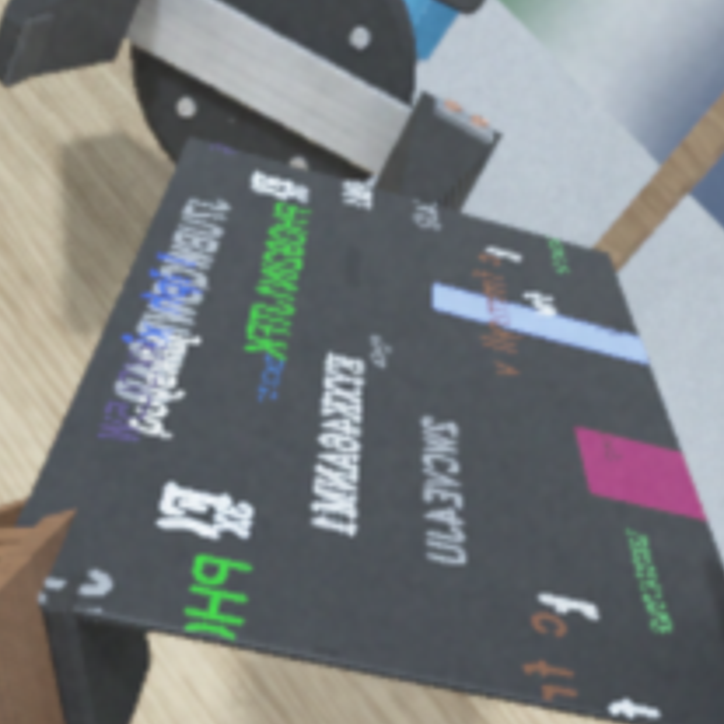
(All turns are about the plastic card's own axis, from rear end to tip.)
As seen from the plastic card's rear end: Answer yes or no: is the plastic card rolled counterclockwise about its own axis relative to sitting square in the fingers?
No
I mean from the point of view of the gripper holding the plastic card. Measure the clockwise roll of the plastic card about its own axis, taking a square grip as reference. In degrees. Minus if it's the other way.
17
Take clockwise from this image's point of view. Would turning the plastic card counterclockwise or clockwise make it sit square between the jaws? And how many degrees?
Counterclockwise, 17°
